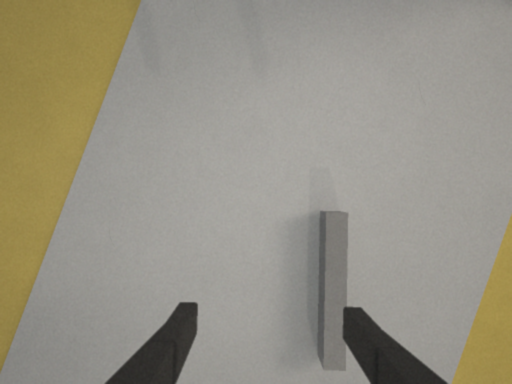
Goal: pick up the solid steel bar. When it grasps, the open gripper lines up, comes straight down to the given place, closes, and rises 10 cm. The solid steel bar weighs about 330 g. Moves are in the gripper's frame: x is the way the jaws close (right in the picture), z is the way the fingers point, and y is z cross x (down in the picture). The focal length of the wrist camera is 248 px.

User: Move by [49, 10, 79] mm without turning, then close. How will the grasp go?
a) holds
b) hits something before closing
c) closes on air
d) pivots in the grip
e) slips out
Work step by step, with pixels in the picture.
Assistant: Open fingertips: [278, 284] and [367, 287]
Their height above the table: 8 mm
Way in: clear.
The fingers overlap it by 11 mm from their tips.
Width at the pads: 17 mm
Once gripped, the pads press on it head-on.
Weight: about 330 g
Center of mass: [332, 286], 0 mm horizontally from the middle of where it's gripped
The pads can hold that.
Answer: a

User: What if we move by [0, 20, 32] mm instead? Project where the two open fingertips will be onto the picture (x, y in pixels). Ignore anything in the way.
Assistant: [208, 324] and [324, 327]

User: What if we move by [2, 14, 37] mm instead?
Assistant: [212, 312] and [325, 315]
